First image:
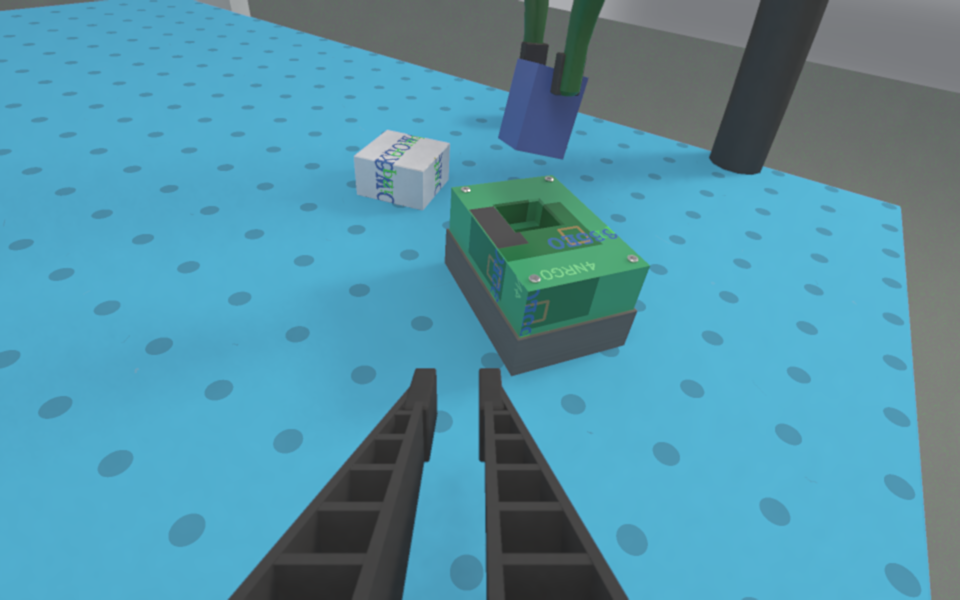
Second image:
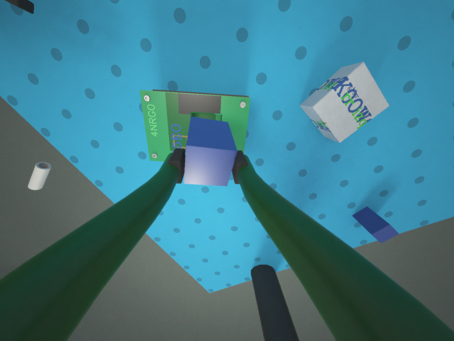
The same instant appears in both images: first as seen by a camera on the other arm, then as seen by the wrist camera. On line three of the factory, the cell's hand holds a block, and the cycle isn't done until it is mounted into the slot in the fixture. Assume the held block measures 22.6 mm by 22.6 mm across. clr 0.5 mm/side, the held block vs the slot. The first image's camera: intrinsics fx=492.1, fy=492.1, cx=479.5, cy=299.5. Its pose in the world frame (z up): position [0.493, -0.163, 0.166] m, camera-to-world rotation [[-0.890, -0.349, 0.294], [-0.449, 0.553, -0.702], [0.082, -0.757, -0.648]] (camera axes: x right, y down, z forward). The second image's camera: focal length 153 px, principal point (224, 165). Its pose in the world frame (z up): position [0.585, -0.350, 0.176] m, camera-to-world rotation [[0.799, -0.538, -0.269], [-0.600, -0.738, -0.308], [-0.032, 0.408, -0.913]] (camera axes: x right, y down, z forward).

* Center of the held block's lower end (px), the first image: (529, 148)
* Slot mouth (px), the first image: (528, 214)
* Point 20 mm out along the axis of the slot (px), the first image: (534, 175)
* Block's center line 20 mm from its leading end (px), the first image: (543, 101)
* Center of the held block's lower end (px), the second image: (207, 136)
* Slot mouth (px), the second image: (205, 129)
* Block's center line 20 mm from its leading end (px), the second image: (208, 153)
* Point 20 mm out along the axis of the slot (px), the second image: (202, 134)
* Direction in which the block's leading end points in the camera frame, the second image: [-0.11, -0.62, 0.78]
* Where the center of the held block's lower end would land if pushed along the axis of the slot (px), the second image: (212, 127)
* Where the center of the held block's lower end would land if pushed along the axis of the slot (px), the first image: (520, 209)
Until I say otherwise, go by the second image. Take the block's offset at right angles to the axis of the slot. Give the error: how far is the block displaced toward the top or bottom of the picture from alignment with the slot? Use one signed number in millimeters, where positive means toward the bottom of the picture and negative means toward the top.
-1 mm
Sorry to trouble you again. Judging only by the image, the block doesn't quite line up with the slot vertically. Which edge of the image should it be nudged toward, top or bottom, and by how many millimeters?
Bottom, 1 mm
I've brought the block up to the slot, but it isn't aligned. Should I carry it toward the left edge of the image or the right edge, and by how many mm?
The left edge, 5 mm
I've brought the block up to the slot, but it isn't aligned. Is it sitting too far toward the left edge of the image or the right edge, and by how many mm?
The right edge, 5 mm
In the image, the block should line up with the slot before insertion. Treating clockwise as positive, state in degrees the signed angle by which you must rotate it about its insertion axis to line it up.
-7°
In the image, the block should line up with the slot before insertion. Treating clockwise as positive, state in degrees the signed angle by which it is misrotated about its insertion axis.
+7°
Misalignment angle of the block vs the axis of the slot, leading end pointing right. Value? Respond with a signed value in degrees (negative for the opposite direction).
-8
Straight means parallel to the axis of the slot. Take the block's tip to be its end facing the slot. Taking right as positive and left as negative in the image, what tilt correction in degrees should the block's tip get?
8°
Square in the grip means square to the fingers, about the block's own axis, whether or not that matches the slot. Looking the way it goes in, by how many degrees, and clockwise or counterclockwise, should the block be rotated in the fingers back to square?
It should be rotated 7° counterclockwise back to square.
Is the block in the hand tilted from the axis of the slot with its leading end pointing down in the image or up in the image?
Up
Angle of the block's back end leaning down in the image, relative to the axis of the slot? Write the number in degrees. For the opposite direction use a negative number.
14
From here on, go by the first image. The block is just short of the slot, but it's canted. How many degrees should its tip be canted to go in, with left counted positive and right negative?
-7°
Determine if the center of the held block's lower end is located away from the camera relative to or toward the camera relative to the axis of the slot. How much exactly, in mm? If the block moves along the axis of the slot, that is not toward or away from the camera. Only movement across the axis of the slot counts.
4 mm away
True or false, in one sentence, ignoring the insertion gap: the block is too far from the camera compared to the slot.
True, it is too far from the camera.
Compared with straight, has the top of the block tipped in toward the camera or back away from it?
It has tipped 15 degrees back away from the camera.
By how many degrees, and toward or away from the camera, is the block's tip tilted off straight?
15 degrees, toward the camera.
